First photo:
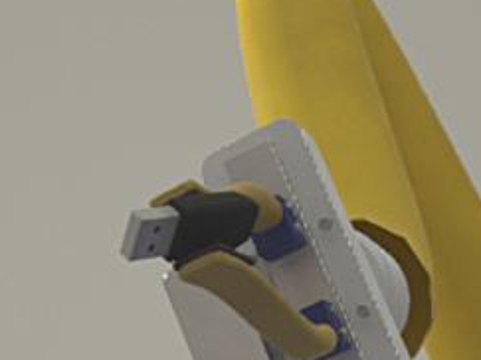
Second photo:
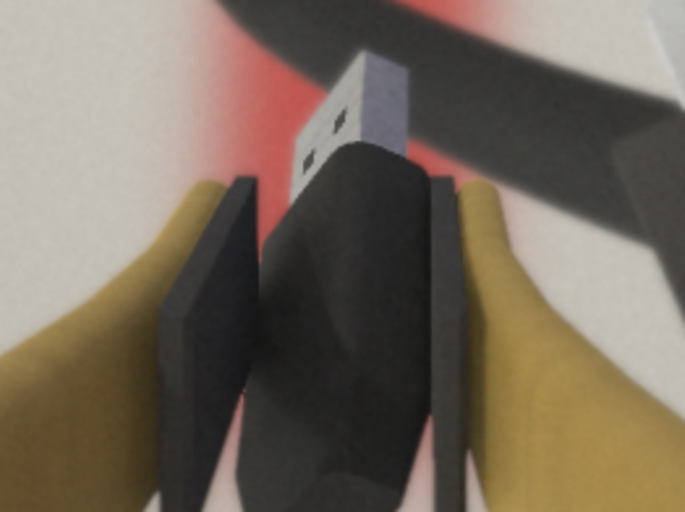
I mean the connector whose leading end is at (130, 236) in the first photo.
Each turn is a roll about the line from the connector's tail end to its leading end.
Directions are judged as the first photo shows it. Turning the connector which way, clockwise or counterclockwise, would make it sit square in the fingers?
clockwise
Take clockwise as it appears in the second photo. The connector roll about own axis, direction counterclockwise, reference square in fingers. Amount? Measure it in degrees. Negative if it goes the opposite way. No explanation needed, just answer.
-31
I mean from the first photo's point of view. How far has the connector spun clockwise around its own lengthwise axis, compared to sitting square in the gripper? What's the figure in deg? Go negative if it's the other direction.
-31
